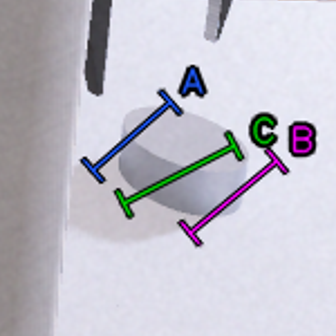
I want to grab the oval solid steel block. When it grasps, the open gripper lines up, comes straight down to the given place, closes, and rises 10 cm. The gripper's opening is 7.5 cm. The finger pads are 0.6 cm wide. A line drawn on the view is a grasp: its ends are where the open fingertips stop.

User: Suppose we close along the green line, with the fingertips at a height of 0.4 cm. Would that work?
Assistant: Yes
